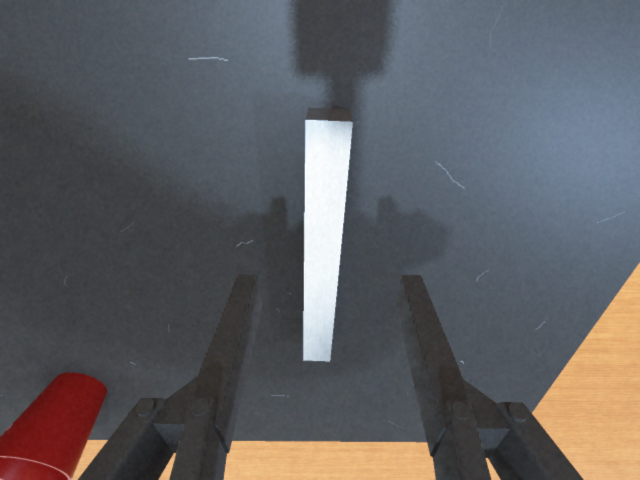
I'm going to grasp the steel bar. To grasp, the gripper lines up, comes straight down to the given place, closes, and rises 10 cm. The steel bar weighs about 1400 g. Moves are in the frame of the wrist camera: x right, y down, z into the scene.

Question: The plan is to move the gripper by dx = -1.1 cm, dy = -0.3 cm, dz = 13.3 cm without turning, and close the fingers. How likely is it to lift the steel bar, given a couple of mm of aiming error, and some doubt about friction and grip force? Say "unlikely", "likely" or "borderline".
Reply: likely

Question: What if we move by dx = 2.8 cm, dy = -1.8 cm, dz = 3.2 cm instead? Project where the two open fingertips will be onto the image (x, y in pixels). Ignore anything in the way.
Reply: (322, 248) and (435, 248)

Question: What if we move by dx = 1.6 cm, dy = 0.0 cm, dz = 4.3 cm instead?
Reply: (301, 278) and (407, 279)
